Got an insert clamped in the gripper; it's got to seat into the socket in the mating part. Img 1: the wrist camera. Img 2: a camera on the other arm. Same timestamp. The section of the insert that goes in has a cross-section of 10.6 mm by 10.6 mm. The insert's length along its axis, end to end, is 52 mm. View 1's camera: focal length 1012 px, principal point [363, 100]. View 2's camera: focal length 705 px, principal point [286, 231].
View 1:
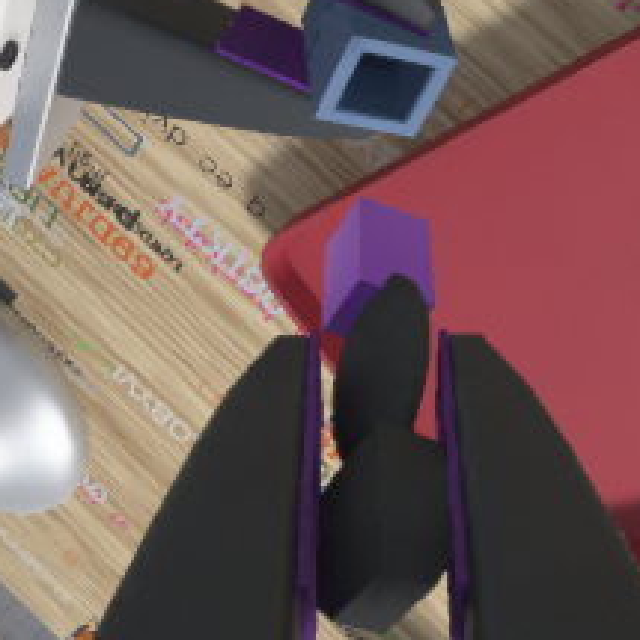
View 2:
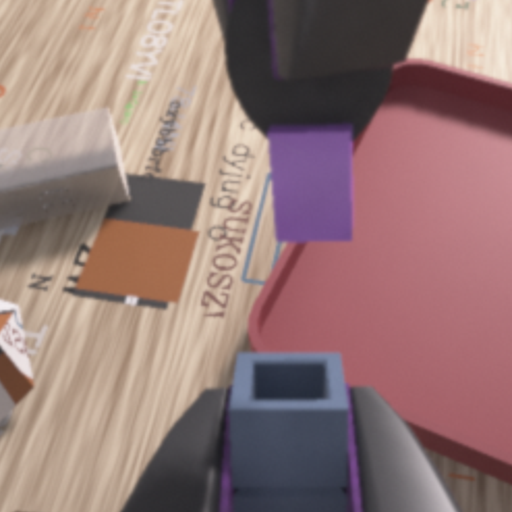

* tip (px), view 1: [376, 231]
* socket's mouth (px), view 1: [384, 89]
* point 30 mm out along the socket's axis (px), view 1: [415, 234]
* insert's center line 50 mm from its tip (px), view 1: [382, 581]
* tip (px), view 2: [316, 225]
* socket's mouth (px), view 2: [288, 378]
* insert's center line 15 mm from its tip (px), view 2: [311, 125]
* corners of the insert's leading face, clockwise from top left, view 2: [284, 211], [351, 210], [350, 241], [277, 242]
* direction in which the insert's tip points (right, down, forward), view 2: [0.06, 0.89, 0.45]
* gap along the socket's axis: 26.7 mm
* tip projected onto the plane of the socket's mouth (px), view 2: [315, 390]
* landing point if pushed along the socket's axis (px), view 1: [354, 103]
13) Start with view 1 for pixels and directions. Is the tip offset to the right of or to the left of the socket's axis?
left
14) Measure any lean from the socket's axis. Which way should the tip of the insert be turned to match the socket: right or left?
Left
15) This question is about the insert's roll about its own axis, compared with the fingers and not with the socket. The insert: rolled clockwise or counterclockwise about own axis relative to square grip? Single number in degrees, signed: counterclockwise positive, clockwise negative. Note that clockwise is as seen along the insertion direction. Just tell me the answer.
-28
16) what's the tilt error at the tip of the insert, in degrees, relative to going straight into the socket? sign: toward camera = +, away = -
-7°
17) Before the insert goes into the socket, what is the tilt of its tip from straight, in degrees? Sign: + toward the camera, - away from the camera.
-7°
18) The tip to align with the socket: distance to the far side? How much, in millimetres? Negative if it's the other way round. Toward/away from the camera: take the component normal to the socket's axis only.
-1.8
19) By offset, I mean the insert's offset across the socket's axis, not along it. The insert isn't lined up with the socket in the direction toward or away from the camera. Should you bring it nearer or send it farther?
Nearer
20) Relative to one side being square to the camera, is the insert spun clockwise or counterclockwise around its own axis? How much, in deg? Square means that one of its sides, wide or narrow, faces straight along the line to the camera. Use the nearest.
clockwise, 28°
